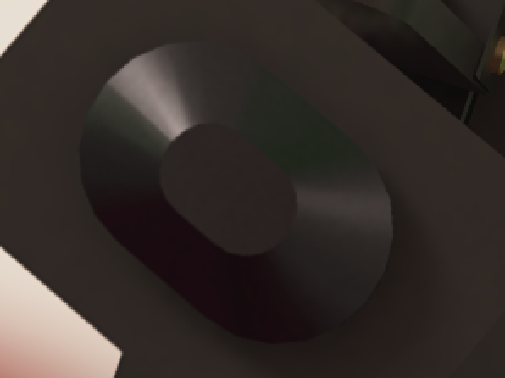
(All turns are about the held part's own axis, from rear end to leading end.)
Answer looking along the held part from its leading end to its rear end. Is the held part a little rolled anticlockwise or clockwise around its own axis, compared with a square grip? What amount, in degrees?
21° clockwise
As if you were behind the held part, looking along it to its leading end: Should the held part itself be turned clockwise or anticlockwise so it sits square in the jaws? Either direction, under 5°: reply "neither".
clockwise
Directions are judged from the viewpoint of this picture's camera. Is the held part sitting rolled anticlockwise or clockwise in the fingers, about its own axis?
clockwise
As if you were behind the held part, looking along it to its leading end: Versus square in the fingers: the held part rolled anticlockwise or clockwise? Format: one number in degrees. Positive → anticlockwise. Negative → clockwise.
+21
